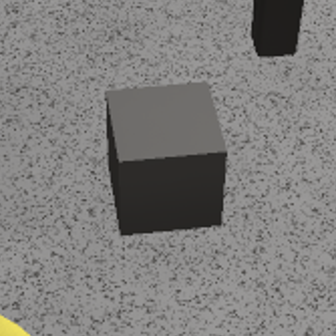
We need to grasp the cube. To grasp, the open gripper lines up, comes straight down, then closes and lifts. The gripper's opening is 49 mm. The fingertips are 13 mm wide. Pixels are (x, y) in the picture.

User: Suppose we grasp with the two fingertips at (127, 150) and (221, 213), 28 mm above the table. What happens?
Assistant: A finger hits the cube on the way in.
